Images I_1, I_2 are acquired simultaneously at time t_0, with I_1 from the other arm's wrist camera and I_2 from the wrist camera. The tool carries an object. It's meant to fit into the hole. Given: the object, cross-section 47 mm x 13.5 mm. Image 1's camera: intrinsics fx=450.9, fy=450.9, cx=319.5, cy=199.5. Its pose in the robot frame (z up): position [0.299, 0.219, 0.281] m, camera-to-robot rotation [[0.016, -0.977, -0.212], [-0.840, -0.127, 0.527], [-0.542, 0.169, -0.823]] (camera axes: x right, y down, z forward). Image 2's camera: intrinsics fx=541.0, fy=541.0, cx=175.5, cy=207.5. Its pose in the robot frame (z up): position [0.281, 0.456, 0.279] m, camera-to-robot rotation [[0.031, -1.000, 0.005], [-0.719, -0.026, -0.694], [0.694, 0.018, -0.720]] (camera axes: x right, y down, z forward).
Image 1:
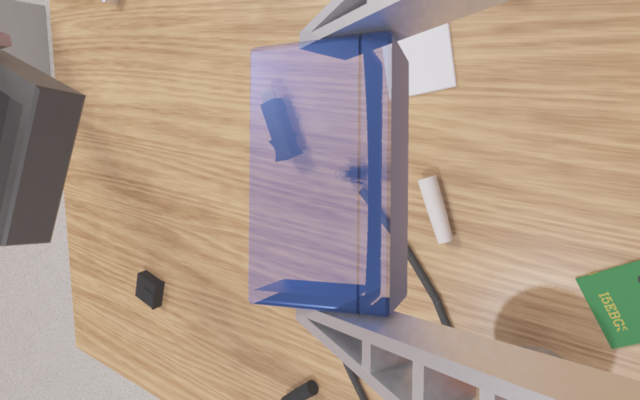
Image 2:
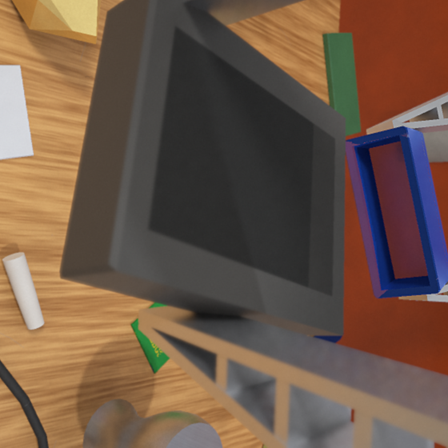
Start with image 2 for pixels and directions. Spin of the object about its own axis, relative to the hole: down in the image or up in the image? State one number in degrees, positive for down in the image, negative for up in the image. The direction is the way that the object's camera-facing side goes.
2

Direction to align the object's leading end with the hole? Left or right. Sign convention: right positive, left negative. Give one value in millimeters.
0

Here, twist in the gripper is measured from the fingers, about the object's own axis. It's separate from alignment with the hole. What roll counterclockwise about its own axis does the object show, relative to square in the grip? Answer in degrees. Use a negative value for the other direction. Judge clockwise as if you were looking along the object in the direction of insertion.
12

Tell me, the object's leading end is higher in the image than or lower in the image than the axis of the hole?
higher

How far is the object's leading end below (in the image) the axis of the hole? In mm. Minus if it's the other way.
-3

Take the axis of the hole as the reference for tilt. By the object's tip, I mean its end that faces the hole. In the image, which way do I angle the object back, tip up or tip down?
Tip up

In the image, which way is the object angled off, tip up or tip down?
Tip down
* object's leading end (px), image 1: [45, 171]
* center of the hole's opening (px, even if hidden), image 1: [270, 177]
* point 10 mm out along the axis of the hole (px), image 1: [233, 178]
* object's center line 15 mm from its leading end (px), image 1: [21, 153]
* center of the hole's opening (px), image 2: [389, 214]
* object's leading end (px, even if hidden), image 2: [318, 225]
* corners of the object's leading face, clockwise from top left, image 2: [298, 137], [344, 124], [341, 331], [290, 331]
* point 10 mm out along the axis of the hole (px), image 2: [382, 216]
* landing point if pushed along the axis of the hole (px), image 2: [390, 206]
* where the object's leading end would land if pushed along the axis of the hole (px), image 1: [269, 167]

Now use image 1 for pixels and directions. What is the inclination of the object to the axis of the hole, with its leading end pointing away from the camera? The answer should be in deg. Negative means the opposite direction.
-13

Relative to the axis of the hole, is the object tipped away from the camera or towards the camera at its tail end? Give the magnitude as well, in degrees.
13° away

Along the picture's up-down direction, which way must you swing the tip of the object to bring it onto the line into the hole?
Upward

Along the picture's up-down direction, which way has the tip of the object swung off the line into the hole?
Downward
